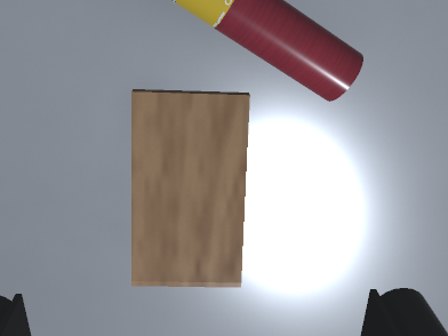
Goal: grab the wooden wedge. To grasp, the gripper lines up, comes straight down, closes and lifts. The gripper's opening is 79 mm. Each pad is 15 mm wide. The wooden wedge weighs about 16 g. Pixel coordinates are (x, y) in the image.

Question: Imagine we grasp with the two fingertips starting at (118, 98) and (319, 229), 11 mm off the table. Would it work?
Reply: No
